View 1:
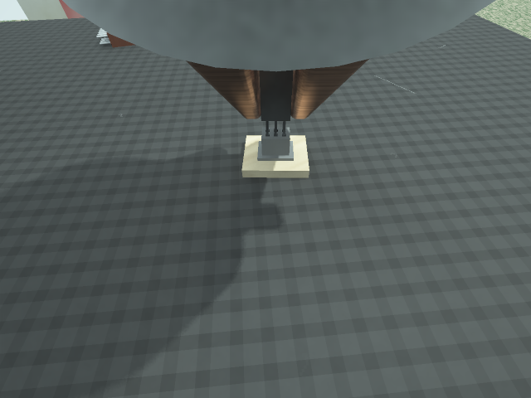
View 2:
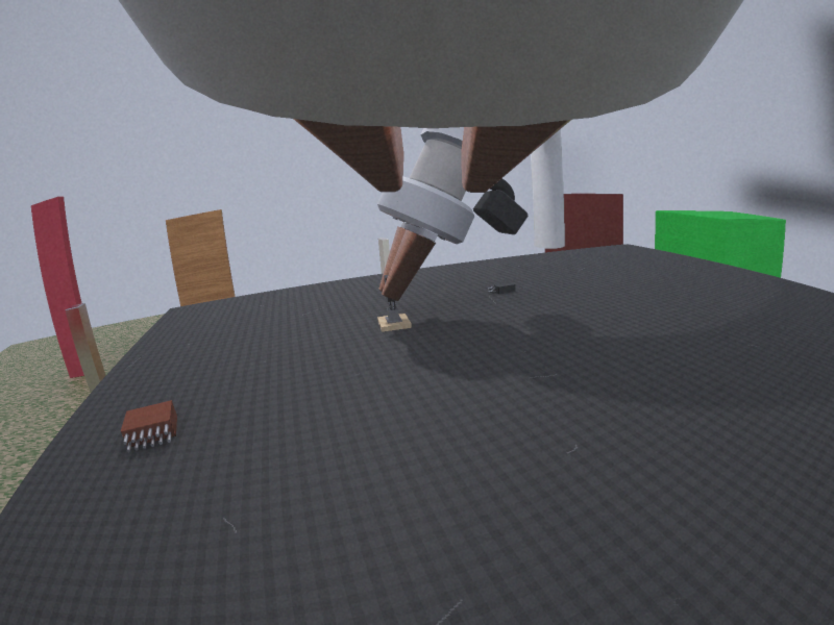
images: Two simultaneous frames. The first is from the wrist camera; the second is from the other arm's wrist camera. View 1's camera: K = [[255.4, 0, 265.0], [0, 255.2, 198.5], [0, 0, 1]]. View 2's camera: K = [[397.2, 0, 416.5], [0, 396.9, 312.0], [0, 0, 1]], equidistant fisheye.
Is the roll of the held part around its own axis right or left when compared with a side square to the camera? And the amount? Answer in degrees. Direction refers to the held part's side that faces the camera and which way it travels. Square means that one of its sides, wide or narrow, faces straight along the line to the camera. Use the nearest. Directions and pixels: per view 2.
Unclear from this view: somewhere between 21 degrees left and 32 degrees right. I'd look again from closer, or from another side.
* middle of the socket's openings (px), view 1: (275, 132)
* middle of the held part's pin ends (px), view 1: (275, 132)
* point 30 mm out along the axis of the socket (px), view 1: (276, 58)
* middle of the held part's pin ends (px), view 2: (392, 308)
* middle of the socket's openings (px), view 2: (392, 308)
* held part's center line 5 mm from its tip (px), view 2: (392, 303)
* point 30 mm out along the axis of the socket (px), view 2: (389, 274)
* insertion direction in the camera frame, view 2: [0.07, 0.95, 0.30]
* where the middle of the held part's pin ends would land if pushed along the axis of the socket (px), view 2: (392, 308)
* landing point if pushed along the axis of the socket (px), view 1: (275, 132)
